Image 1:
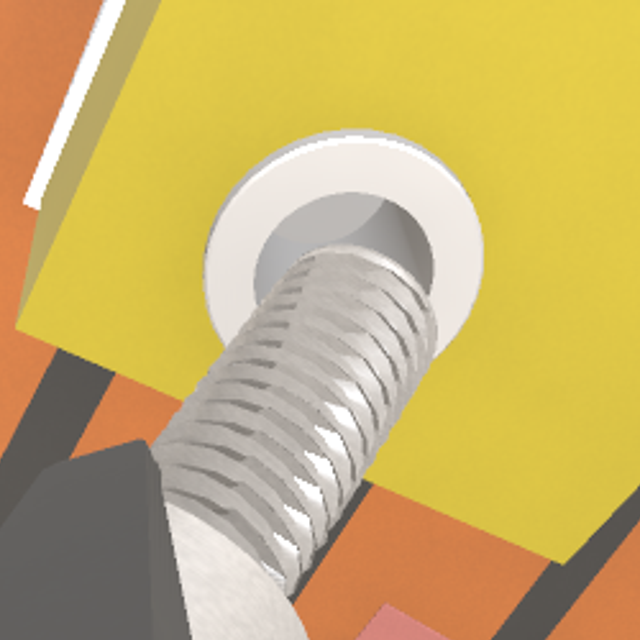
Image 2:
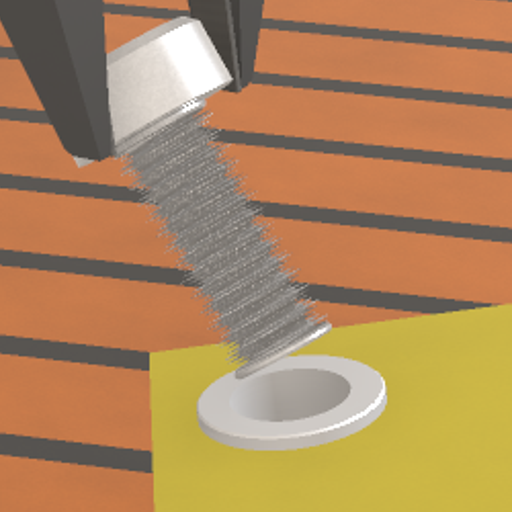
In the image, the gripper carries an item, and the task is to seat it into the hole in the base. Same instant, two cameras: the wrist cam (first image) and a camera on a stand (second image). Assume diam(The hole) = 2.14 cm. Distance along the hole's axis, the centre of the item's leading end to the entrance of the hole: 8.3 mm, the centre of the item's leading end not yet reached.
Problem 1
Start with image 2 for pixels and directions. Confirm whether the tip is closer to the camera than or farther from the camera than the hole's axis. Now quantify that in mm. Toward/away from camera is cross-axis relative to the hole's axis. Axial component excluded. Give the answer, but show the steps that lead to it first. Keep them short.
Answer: Image 2: tip at [285, 354], hole at [289, 394]
Image 1: tip at [358, 317], hole at [343, 280]
Let g be the gap along the axis, d the offset away from image 2's camera, and s the offset to the right in image 2
s ≈ 0.1 mm
In image 2 it looks 7.1 mm out along the axis: 0.9 g + 0.43 d = 7.1
In image 1 it looks 4.4 mm out along the axis: 0.46 g - 0.62 d - 0.64 s = 4.4
Solving: g = 8.4 mm, d = -1.0 mm
Final answer: 1.0 mm closer
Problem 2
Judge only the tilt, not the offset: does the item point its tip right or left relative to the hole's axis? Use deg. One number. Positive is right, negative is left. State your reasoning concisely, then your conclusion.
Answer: Tip at [285, 354]
50 mm back along its center line: [147, 110]
If it were straight, that would be at [250, 91]
The difference has a component of 105.9 px left
At about 5.84 px/mm, that's 105.9 / 5.84 = 18.1 mm
Its rear end leans asin(18.1 / 50) = 21° that way, so its tip points right
Final answer: 21
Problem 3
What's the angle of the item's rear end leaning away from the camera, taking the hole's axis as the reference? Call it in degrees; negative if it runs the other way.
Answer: 22
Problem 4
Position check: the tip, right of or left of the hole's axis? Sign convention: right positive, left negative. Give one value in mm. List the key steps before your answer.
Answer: Tip at [285, 354], hole at [289, 394]
Gap along the axis ≈ 8.3 mm
Pushed straight in, it lands at [290, 396]
Its miss has a component of 0.6 px right
Scale that way ≈ 5.71 px/mm
Offset = 0.6 / 5.71 = 0.1 mm
Final answer: 0.1
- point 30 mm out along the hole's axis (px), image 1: [376, 420]
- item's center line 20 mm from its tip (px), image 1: [284, 426]
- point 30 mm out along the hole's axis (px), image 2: [269, 241]
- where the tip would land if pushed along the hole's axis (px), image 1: [350, 283]
